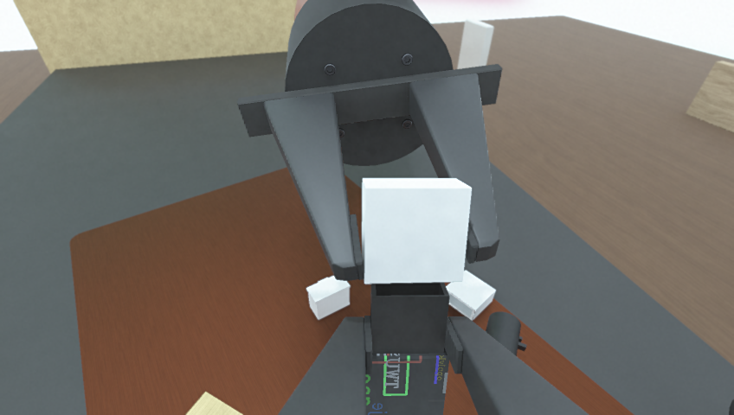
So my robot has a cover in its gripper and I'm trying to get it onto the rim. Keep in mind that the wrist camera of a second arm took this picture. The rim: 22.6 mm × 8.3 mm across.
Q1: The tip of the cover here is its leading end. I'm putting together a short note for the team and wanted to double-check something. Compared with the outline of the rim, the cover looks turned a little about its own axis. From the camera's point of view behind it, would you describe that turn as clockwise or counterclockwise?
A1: Counterclockwise

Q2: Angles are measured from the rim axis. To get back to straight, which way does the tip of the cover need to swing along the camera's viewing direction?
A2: Away from the camera

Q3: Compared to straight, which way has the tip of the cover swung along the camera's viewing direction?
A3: Toward the camera

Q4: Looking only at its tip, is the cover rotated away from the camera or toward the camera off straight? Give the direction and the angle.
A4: Toward the camera, 5°

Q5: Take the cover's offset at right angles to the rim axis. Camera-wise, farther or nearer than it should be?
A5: Farther

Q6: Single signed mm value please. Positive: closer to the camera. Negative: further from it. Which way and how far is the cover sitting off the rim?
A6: -1.9

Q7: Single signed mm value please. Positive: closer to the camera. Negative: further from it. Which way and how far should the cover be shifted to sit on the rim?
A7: 1.9
